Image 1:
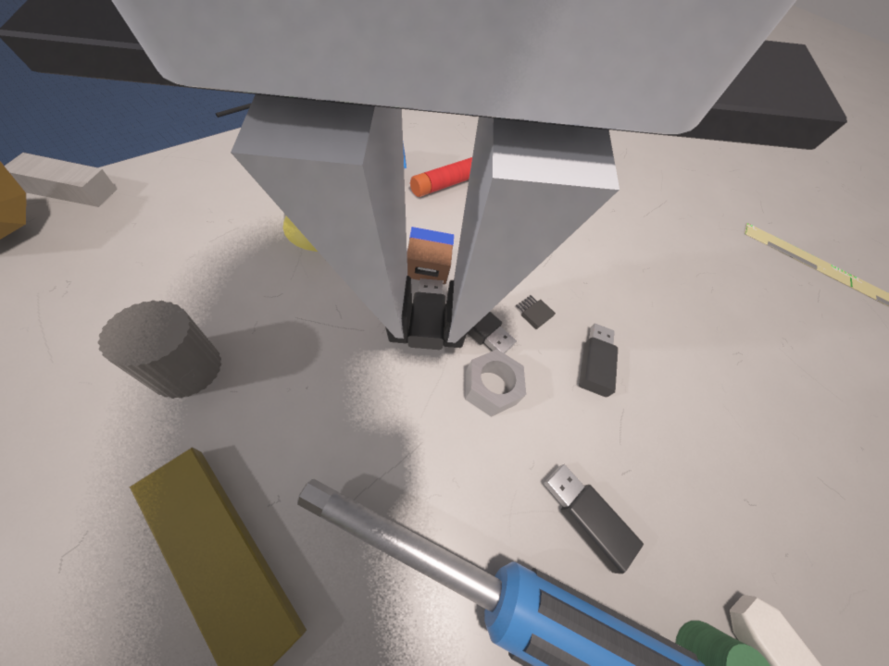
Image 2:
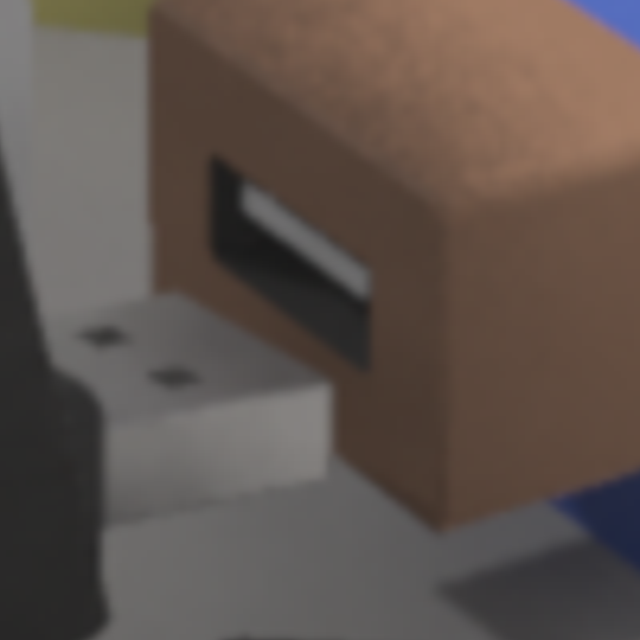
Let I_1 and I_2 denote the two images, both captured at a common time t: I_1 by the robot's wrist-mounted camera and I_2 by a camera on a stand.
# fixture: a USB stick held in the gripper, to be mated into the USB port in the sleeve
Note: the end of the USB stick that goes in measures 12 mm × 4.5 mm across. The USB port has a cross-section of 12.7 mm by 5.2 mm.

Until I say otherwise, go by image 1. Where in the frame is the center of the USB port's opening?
(426, 271)

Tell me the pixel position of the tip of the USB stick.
(431, 282)

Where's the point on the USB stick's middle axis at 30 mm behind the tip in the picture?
(427, 326)

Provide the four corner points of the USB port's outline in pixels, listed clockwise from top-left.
(415, 266), (439, 270), (437, 277), (414, 273)

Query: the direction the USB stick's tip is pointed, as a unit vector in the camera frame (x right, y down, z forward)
[0.05, -0.79, 0.62]

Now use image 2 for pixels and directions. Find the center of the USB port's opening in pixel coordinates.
(288, 263)

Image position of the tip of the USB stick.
(253, 384)

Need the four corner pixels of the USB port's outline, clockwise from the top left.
(208, 149), (371, 268), (370, 379), (209, 258)

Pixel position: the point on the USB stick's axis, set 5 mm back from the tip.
(152, 405)

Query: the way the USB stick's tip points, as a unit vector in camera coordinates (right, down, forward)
[0.79, -0.15, 0.59]

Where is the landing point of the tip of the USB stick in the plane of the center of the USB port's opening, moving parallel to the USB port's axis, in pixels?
(330, 360)

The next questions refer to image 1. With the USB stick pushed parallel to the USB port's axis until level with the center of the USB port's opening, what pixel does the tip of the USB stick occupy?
(432, 276)

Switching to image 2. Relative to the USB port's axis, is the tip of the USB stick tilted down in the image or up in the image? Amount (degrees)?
Down, 4°

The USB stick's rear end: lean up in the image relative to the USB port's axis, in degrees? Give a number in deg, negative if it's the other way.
4

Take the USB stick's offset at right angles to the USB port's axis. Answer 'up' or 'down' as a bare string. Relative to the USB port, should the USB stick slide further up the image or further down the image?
up

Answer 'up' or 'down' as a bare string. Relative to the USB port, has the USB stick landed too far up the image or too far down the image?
down

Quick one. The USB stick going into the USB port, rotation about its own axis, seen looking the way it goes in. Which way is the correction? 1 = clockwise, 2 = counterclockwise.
1

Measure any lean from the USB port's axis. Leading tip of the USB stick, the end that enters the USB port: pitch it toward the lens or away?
Toward the lens

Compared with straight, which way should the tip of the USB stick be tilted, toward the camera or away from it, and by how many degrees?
Toward the camera, 4°

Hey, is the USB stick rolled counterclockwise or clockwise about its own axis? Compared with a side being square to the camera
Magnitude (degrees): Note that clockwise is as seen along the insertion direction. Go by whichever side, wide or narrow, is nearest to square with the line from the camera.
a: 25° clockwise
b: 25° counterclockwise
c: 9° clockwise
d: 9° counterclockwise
a

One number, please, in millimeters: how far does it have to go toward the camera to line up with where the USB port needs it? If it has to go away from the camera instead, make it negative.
-1.1 mm

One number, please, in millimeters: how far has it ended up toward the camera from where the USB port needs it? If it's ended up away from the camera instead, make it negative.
+1.1 mm
